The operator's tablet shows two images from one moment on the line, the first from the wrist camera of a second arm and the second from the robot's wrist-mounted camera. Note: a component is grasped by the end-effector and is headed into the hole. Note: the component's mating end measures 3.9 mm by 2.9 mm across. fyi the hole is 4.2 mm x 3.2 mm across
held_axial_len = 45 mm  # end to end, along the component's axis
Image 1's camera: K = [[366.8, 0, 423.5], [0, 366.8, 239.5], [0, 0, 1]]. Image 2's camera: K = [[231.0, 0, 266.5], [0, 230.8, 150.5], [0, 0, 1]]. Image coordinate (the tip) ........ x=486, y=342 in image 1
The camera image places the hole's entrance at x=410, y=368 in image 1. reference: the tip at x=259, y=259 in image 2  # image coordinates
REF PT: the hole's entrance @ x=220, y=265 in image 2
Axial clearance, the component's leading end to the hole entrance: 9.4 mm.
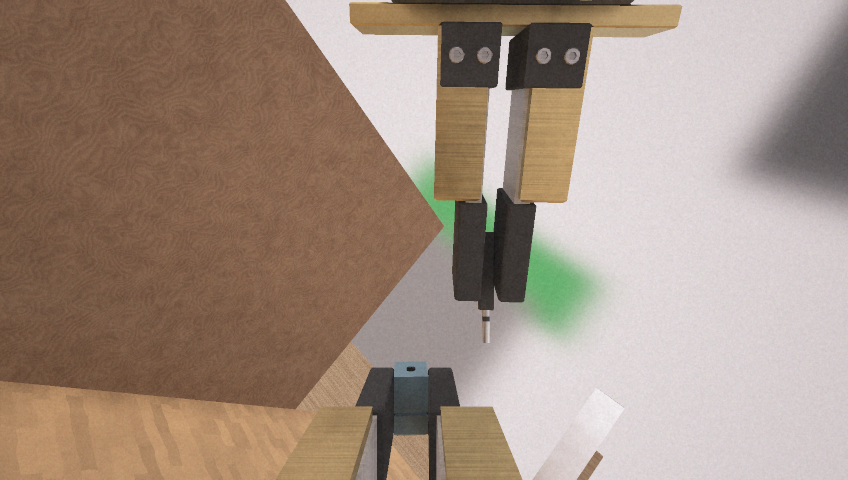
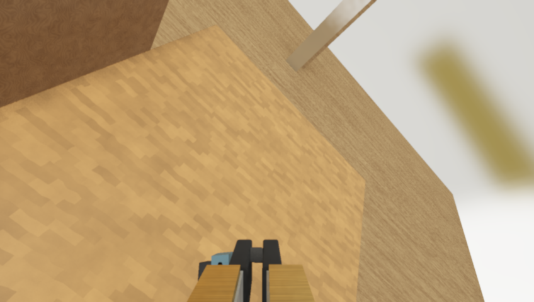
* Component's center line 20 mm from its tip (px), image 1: x=485, y=292
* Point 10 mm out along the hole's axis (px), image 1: x=410, y=344
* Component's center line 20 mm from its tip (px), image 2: x=258, y=257
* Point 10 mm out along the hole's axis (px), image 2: x=217, y=267
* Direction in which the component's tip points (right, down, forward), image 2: [0.02, 0.47, 0.88]
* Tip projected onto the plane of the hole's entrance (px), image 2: x=260, y=257
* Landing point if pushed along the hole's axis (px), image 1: x=485, y=364

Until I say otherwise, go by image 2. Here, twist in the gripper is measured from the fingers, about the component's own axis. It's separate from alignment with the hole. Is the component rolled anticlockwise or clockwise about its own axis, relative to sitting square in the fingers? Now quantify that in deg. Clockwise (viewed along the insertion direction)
Unclear from this view: probably between 17 degrees clockwise and 24 degrees anticlockwise. A closer look or another angle would help.

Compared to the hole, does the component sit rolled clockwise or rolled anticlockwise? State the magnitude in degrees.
Unclear from this view: somewhere between 26 degrees clockwise and 15 degrees anticlockwise. A closer look or another angle would help.

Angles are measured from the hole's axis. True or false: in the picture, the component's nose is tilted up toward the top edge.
False

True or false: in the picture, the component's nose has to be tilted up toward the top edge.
True

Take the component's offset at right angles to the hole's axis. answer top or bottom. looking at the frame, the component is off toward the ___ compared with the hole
top

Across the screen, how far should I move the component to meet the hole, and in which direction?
30.4 mm to the left

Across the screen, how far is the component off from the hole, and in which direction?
30.4 mm to the right
